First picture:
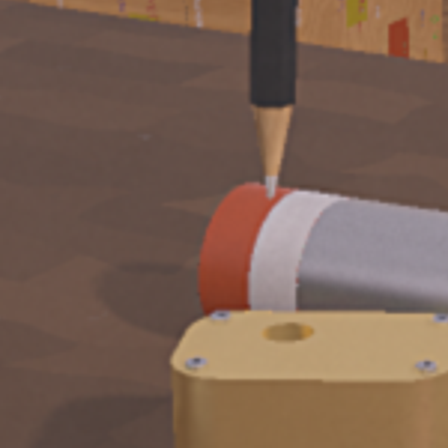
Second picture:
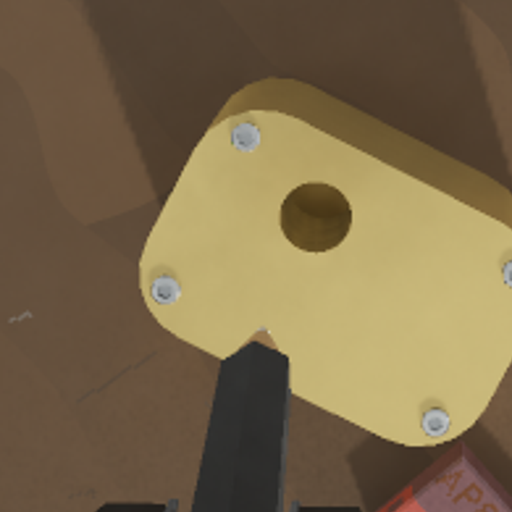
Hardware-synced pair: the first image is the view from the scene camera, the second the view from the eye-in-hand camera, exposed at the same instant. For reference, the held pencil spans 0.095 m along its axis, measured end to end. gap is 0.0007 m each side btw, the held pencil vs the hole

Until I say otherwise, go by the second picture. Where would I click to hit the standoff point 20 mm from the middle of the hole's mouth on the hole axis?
[307, 252]

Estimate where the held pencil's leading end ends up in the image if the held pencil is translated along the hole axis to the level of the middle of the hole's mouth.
[280, 268]

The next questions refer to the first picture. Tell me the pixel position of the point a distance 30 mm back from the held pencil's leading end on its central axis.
[273, 40]

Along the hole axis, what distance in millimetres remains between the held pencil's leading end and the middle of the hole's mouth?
29.6 mm

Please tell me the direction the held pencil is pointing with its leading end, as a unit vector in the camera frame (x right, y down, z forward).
[-0.04, 0.98, 0.18]

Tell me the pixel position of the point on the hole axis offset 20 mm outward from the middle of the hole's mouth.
[285, 231]

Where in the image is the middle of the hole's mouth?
[287, 332]

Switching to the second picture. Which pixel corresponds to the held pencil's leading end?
[262, 330]

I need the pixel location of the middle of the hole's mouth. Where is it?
[315, 217]

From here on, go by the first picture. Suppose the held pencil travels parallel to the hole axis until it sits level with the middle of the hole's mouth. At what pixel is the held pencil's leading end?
[274, 348]

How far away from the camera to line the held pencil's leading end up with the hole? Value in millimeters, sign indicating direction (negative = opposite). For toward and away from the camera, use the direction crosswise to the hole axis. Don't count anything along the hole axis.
8.4

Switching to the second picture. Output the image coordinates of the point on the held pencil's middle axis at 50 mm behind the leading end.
[241, 486]

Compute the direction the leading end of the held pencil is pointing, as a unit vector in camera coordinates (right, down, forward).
[-0.11, -0.13, 0.99]

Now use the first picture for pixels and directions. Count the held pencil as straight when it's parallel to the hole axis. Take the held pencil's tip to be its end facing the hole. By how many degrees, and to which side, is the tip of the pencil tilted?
2.6° to the left

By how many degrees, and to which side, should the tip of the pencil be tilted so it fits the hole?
2.6° to the right

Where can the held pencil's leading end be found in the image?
[270, 197]

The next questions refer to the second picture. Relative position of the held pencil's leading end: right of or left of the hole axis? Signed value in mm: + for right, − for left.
-5.0

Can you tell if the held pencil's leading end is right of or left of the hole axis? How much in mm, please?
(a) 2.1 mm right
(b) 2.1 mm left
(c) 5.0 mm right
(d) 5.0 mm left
d
